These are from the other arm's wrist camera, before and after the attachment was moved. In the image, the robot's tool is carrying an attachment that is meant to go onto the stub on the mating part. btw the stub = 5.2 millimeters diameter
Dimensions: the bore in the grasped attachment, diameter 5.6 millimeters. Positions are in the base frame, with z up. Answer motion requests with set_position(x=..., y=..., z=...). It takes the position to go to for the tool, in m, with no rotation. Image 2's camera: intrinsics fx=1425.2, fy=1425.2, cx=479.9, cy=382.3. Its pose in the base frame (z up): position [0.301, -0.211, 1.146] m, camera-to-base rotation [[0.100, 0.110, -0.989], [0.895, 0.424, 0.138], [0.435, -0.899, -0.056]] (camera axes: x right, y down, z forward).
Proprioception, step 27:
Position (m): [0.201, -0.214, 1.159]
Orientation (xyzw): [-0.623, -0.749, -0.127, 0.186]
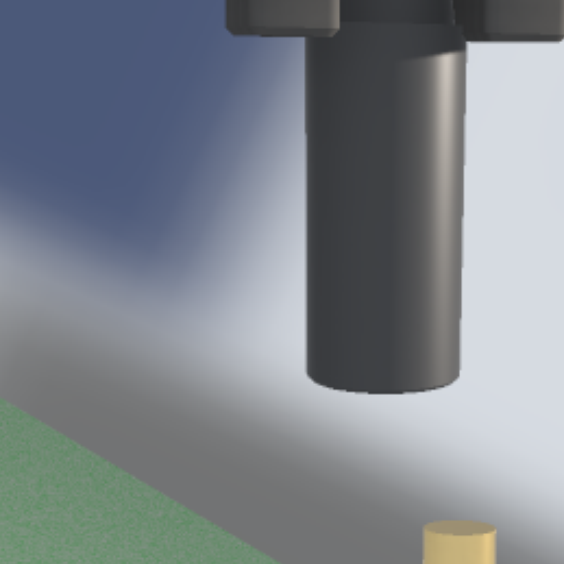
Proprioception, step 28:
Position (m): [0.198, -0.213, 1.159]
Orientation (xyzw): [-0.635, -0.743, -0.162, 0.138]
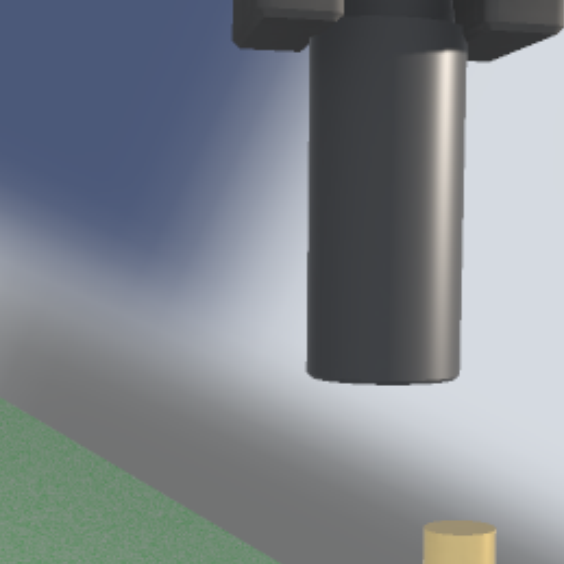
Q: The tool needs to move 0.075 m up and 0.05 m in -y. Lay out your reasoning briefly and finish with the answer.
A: Now at [0.198, -0.213, 1.159]
Move by [0.000, -0.050, 0.075]
x: 0.198 + 0.000 = 0.198
y: -0.213 - 0.050 = -0.263
z: 1.159 + 0.075 = 1.234
Final answer: set_position(x=0.198, y=-0.263, z=1.234)
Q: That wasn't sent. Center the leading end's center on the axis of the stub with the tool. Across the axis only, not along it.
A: set_position(x=0.201, y=-0.208, z=1.161)
